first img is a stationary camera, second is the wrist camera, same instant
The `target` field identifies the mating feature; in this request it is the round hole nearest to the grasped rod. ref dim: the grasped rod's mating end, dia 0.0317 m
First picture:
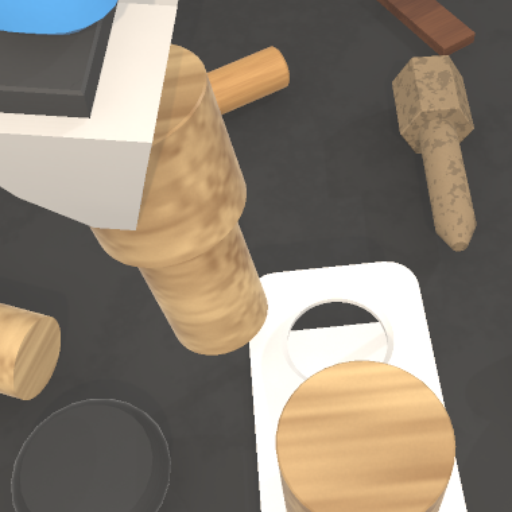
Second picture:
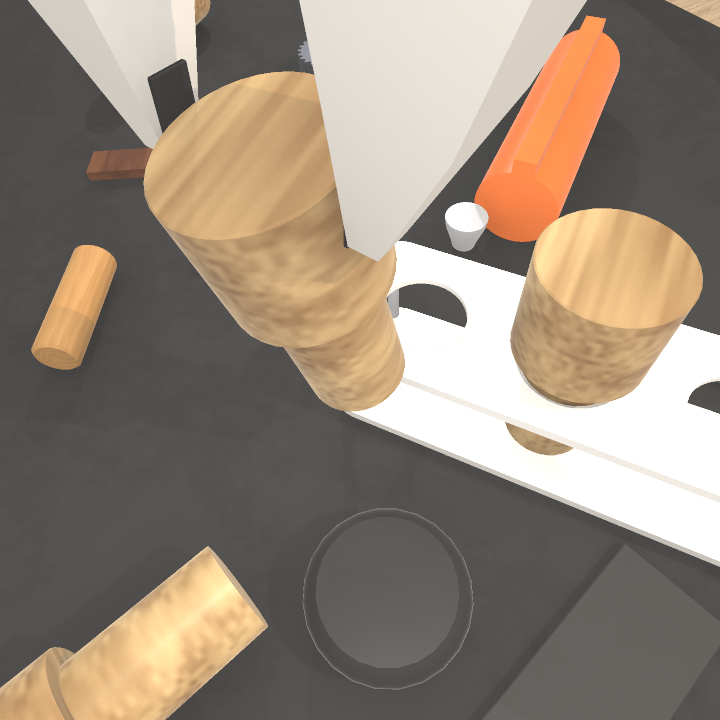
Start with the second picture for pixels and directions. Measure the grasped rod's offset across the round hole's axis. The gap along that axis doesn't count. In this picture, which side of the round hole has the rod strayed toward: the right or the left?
It has strayed toward the left.
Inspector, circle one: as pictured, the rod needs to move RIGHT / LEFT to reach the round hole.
Right
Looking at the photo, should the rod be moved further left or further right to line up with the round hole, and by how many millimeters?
Further right, 23 mm
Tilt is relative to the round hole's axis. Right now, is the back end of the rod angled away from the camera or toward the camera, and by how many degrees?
Toward the camera, 5 degrees
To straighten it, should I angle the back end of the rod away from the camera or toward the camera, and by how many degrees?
Away from the camera, 5 degrees
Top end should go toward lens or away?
away
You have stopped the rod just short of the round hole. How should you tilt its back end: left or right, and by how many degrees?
Right, 9°
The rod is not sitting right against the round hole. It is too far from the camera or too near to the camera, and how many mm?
Too near to the camera, by 30 mm.
